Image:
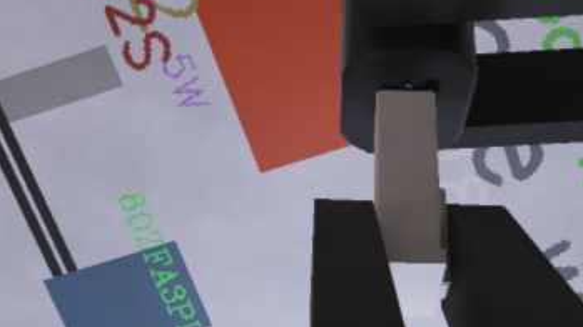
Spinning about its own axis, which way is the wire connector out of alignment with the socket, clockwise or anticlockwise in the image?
It's out anticlockwise.

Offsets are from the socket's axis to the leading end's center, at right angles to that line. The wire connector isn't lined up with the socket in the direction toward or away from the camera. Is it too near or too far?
Too near

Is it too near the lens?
Yes

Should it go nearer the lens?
No

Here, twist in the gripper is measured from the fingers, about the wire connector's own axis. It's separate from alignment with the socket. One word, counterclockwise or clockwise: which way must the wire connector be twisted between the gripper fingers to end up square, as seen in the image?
clockwise

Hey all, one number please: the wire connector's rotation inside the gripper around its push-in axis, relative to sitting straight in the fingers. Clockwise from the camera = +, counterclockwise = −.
-3°

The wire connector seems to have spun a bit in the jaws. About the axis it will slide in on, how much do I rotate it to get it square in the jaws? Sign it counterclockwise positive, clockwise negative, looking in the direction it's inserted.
-3°
